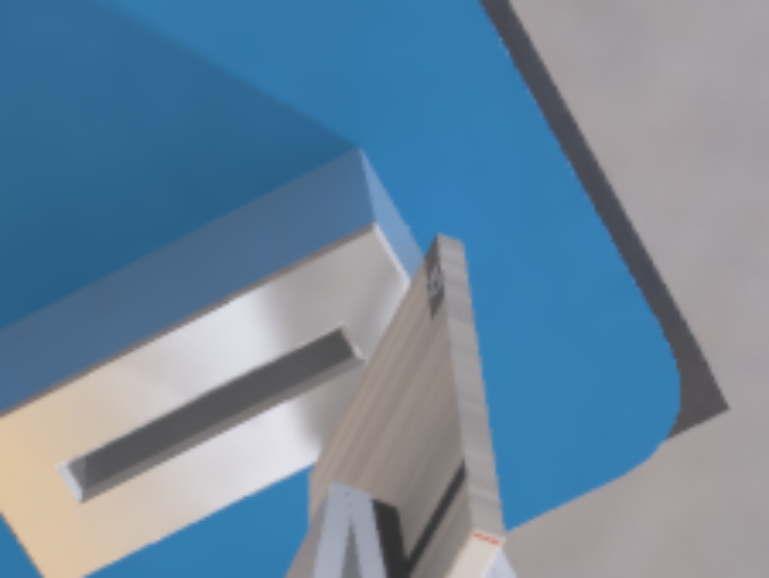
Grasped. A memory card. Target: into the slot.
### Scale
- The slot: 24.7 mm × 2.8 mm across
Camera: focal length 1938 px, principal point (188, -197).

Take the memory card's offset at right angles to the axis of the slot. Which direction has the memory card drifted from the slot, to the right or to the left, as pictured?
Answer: It has drifted to the right.
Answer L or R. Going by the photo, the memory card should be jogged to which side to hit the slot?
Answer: L
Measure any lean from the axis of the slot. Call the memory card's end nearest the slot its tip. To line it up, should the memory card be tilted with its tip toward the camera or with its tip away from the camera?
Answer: Tilt it 4° with its tip away from the camera.
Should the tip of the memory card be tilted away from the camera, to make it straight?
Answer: Yes
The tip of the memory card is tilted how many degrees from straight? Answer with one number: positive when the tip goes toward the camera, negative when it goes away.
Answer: +4°
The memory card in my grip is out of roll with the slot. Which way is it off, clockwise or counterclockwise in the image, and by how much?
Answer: Counterclockwise, by 38°.
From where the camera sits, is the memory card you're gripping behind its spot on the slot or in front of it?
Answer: In front
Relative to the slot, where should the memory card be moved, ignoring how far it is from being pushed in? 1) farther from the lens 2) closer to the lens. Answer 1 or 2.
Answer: 1
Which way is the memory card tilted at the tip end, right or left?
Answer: Right
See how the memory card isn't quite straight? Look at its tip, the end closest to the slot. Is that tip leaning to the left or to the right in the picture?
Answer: Right
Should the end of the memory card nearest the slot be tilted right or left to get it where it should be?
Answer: left
